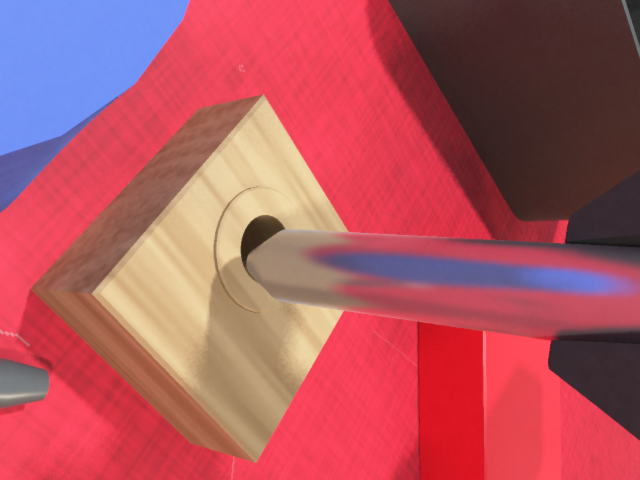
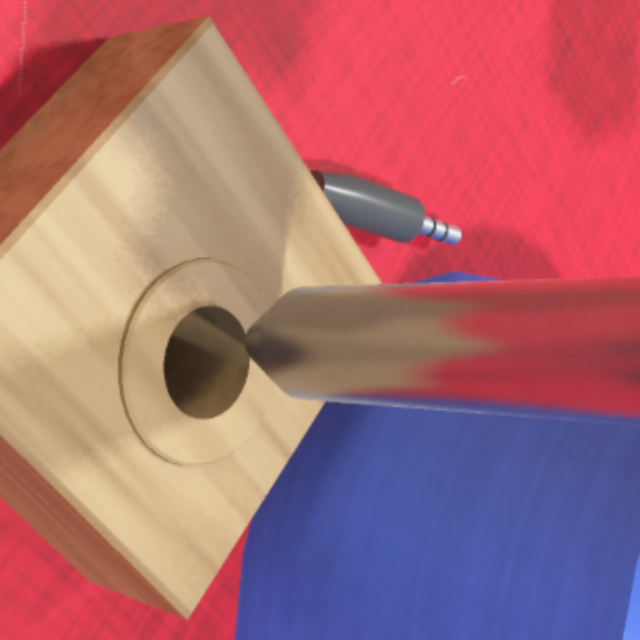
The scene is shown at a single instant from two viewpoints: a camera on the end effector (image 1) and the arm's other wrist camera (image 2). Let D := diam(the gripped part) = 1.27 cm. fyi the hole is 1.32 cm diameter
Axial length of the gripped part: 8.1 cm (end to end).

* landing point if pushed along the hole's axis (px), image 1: x=244, y=262
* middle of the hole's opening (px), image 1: x=266, y=249
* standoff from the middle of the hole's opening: 3 mm
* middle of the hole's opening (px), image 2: x=208, y=362
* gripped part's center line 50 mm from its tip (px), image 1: x=523, y=288
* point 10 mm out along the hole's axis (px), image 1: x=305, y=249
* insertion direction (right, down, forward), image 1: [-0.76, 0.01, 0.65]
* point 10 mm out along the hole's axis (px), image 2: x=268, y=370
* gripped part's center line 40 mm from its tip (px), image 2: x=551, y=348
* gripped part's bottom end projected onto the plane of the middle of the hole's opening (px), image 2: x=243, y=340
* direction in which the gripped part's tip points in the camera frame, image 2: [-0.69, 0.05, 0.72]
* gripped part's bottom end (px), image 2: x=260, y=341
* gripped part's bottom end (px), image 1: x=255, y=262
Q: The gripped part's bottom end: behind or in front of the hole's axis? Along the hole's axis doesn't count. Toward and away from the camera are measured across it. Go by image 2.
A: behind
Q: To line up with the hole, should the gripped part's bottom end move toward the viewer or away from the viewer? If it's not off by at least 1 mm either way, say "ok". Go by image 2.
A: toward
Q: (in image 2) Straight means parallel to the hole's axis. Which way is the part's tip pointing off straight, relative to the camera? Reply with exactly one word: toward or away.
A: away
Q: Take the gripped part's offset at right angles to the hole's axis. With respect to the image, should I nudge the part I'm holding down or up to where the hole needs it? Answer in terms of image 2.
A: down
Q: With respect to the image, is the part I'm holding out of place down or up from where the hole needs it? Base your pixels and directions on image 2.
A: up
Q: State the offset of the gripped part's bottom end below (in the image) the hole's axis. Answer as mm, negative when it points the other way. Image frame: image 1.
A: 2
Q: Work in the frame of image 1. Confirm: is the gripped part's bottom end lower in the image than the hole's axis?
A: yes
